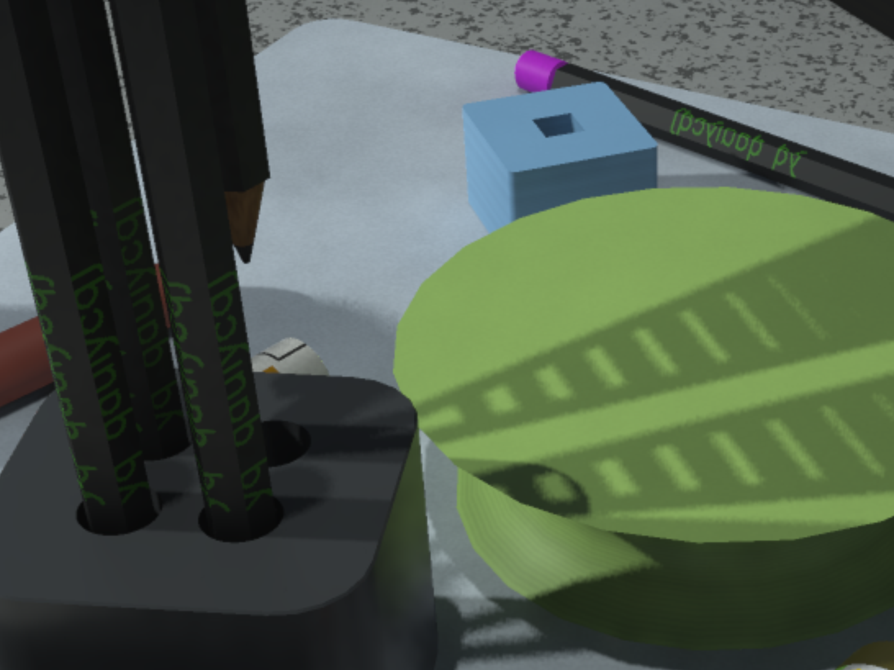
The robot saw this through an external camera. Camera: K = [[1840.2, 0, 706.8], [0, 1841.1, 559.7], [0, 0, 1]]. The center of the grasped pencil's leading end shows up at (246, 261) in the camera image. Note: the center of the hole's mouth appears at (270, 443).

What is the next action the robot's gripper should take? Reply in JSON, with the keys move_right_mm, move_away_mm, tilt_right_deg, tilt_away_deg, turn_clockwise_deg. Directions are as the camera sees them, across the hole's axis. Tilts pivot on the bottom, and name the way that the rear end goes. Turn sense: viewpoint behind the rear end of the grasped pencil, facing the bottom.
{"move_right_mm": -0.5, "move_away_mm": -0.7, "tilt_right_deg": 0, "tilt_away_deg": 0, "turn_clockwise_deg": 0}
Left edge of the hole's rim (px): (229, 449)
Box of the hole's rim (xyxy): [229, 420, 311, 467]
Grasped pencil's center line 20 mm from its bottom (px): (224, 115)
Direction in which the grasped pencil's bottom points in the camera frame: [-0.03, 0.77, 0.64]
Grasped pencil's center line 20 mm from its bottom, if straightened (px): (223, 115)
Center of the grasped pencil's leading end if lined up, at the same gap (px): (242, 264)
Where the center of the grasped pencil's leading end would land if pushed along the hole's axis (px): (274, 440)
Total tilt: 0°
